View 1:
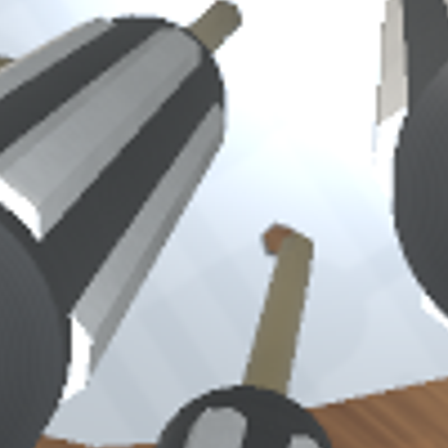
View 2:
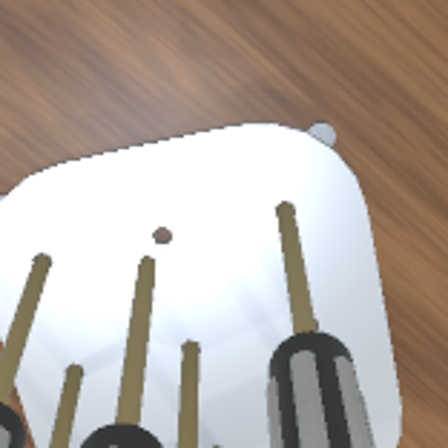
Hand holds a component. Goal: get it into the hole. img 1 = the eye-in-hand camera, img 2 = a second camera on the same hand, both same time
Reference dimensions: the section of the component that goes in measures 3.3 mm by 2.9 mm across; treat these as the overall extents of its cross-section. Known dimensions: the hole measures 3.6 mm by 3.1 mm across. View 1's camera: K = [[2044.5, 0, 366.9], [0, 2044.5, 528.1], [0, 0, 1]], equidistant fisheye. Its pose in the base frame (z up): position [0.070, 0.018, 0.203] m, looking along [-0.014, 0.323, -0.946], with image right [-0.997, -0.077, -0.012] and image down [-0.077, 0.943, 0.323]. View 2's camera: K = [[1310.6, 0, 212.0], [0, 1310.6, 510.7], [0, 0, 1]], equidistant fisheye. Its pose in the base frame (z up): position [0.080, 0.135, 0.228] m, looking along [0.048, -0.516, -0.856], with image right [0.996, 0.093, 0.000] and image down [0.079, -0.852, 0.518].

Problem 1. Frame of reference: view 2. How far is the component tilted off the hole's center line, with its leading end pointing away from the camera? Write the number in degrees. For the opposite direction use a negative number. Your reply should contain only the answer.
0
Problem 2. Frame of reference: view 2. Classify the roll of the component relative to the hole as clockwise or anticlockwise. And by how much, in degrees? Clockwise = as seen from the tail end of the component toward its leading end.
Can't tell exactly from this view: probably between 41° clockwise and 8° clockwise. I'd look again from closer, or from another side.
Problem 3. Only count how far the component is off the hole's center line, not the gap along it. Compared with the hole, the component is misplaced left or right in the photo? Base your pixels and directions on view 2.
Left
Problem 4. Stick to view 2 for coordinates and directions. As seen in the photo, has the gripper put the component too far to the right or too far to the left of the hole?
It has put it too far to the left.
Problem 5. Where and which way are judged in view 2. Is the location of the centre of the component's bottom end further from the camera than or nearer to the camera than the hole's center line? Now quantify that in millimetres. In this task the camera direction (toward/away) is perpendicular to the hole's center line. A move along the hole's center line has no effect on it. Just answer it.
Further, 1.6 mm
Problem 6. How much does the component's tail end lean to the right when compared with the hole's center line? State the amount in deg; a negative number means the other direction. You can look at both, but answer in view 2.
0
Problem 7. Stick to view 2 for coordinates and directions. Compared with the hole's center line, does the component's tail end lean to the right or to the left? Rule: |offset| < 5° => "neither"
neither
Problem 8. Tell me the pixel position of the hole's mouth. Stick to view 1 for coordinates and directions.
(279, 242)
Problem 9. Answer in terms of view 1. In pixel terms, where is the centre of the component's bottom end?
(297, 248)
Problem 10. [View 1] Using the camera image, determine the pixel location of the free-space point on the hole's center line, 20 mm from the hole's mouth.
(267, 284)
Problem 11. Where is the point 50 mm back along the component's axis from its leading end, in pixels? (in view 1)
(265, 384)
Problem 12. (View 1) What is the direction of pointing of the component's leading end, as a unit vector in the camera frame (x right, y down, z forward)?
[0.01, -0.32, 0.95]
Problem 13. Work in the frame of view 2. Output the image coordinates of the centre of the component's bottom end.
(147, 262)
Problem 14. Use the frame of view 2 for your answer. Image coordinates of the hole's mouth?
(162, 236)
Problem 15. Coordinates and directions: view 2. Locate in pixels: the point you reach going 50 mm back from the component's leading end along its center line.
(131, 388)
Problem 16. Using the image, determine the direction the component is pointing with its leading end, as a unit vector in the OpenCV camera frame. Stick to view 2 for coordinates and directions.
[0.00, -0.52, 0.86]
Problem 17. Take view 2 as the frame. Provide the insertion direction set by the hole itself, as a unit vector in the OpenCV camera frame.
[0.00, -0.52, 0.86]
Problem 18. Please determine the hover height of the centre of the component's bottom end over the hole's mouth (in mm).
10.3 mm
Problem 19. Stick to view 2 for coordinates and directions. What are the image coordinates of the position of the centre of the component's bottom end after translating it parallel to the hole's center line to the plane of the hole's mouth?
(150, 243)
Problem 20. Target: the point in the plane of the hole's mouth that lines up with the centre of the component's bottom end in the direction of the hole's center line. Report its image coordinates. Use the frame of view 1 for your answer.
(302, 228)
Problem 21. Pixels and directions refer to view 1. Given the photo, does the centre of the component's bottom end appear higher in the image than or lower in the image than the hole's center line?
Higher
